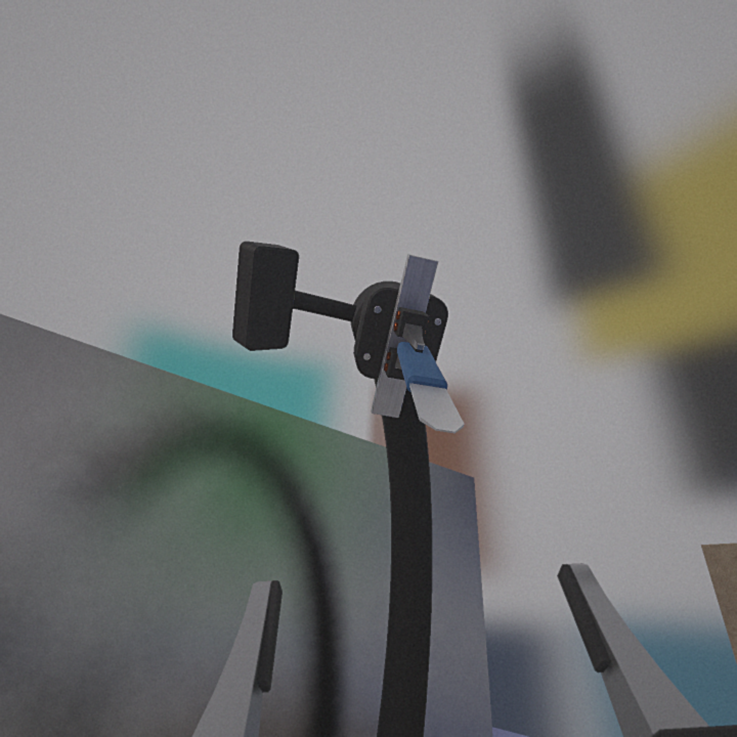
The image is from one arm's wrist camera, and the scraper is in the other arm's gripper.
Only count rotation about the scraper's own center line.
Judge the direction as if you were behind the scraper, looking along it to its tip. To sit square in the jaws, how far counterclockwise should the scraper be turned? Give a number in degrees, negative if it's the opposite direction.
3
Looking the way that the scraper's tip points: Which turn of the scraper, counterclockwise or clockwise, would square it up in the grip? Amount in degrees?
counterclockwise, 3°
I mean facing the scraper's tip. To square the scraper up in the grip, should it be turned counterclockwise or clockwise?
clockwise
